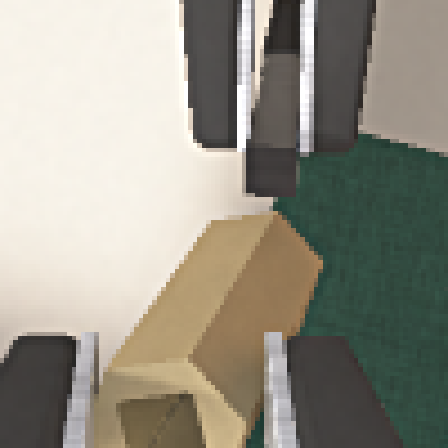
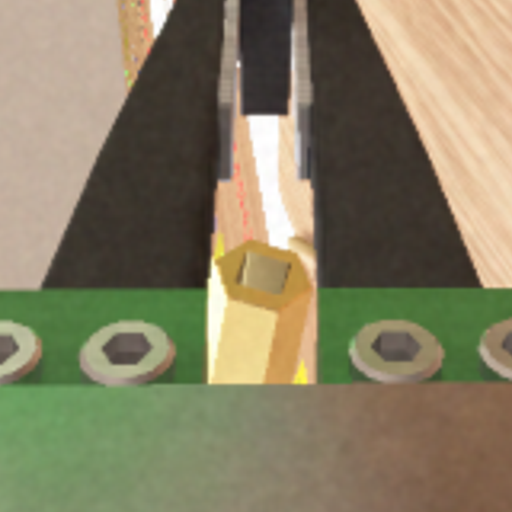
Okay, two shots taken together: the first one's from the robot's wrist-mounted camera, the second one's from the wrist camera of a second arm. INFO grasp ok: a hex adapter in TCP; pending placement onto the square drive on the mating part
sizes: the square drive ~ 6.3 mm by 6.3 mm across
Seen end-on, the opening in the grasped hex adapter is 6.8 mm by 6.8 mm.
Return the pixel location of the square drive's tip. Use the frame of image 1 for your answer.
(270, 171)
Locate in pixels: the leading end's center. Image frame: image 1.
(257, 271)
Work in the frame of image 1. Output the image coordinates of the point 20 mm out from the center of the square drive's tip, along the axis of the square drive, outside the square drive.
(262, 225)
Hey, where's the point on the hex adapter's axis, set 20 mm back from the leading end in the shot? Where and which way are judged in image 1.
(214, 344)
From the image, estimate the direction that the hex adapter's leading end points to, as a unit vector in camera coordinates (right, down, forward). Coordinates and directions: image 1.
[0.17, -0.27, 0.95]
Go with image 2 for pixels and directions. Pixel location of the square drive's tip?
(265, 101)
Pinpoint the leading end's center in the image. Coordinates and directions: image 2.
(263, 273)
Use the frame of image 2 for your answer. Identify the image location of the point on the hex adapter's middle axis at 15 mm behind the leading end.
(247, 352)
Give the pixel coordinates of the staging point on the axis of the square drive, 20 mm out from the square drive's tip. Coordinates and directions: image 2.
(263, 225)
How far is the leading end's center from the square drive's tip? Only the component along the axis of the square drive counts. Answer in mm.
29.8 mm
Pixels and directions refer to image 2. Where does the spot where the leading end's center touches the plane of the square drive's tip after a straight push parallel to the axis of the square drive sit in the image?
(265, 94)
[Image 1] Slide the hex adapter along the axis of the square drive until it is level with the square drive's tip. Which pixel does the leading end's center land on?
(270, 185)
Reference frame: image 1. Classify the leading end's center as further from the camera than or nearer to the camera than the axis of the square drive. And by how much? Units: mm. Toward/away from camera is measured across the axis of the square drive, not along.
Further, 1.7 mm
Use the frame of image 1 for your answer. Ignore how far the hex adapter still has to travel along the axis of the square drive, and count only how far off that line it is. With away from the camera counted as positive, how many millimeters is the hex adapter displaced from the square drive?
1.7 mm
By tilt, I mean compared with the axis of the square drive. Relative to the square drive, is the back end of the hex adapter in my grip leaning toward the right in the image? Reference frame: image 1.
No
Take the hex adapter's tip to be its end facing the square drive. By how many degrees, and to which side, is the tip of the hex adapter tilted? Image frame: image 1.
8° to the right
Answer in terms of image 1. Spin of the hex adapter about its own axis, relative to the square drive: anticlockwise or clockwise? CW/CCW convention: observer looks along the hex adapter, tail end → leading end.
Anticlockwise
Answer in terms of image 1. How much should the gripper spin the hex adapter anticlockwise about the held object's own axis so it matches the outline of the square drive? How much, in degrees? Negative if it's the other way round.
-13
